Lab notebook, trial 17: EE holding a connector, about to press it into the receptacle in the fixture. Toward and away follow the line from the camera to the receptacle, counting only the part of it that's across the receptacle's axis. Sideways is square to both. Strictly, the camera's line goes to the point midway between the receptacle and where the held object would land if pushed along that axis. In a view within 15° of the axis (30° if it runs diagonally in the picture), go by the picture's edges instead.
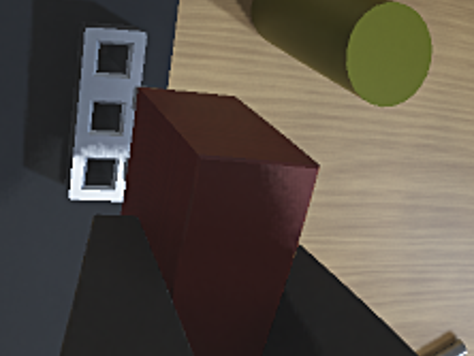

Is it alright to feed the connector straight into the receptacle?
Yes. It's lined up and straight, so slide it straight in.
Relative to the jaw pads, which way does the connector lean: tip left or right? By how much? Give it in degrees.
0°
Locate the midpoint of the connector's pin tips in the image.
(134, 167)
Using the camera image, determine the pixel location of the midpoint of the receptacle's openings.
(107, 118)
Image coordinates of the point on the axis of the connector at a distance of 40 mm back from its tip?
(213, 308)
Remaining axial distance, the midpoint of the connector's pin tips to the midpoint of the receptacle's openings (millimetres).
23.8 mm
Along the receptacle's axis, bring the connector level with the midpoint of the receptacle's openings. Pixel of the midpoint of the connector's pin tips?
(106, 122)
